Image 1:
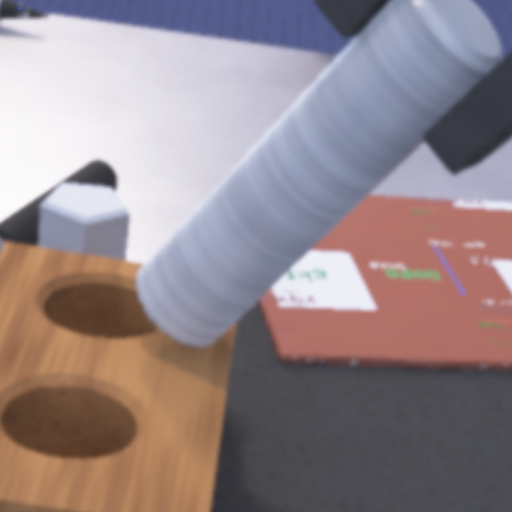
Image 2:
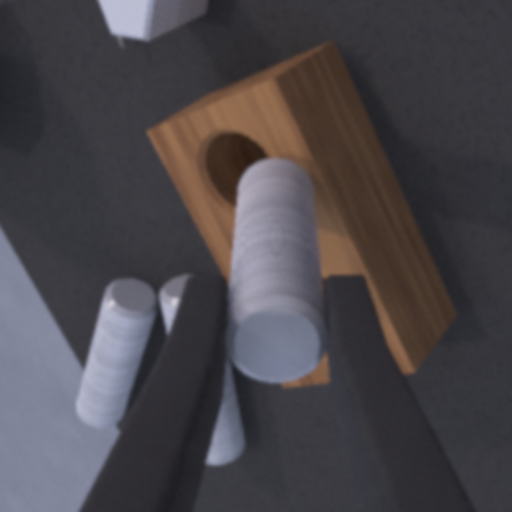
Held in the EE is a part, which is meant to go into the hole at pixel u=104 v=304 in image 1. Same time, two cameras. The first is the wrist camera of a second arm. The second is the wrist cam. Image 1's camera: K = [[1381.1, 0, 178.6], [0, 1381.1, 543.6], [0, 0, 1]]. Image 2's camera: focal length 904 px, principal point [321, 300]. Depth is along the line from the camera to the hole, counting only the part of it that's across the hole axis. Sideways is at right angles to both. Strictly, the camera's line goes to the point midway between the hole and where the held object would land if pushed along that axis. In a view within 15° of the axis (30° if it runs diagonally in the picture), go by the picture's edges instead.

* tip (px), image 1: [173, 309]
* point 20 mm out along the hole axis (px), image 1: [112, 219]
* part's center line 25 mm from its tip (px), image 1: [246, 235]
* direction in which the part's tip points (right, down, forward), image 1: [-0.59, 0.49, 0.64]
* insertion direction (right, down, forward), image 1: [-0.12, 0.79, 0.61]
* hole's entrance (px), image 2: [237, 175]
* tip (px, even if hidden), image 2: [276, 191]
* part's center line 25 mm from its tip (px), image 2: [276, 226]
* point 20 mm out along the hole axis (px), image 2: [199, 203]
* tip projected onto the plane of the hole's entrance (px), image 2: [284, 184]
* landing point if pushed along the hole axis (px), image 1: [170, 330]

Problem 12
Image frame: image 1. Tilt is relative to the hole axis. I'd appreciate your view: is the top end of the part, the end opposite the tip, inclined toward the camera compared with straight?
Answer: Yes

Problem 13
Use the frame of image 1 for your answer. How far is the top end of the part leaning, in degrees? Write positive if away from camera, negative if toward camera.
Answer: -13.0°

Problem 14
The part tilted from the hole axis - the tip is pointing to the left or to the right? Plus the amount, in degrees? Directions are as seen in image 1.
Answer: 30.2 degrees left

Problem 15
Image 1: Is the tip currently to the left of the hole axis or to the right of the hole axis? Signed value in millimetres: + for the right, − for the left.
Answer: +15.0

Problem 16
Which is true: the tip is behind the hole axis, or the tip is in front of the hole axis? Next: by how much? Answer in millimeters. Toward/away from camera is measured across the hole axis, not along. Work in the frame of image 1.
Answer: 8.2 mm in front

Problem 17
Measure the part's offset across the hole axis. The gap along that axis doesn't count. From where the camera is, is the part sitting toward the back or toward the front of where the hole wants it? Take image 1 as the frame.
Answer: front

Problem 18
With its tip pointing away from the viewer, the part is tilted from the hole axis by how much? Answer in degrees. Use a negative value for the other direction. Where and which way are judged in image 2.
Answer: +28.6
